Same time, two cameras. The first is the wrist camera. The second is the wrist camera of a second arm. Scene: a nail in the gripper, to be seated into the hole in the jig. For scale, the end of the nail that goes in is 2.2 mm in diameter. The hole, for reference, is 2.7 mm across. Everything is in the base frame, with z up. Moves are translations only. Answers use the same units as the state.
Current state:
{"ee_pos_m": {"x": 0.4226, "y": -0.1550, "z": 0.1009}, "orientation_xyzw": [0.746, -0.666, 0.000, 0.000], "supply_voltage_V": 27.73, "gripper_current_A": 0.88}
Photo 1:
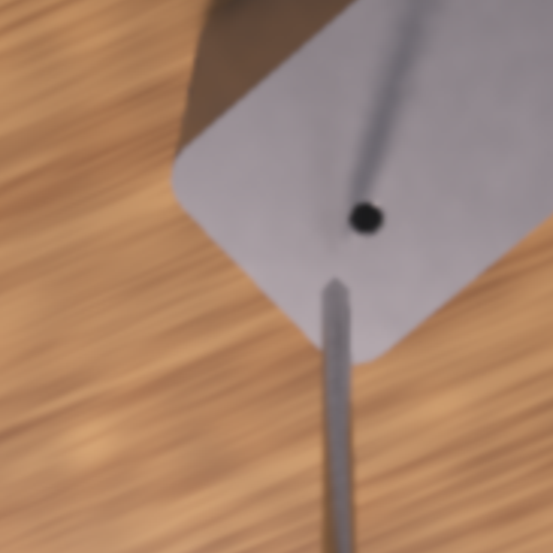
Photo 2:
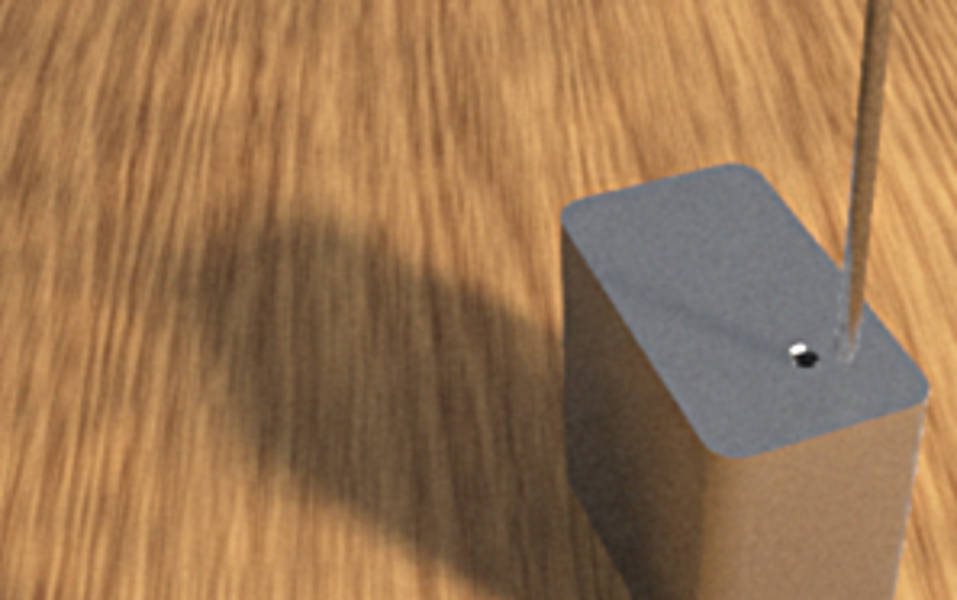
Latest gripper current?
0.88 A

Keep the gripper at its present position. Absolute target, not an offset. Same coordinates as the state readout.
{"x": 0.4226, "y": -0.1550, "z": 0.1009}
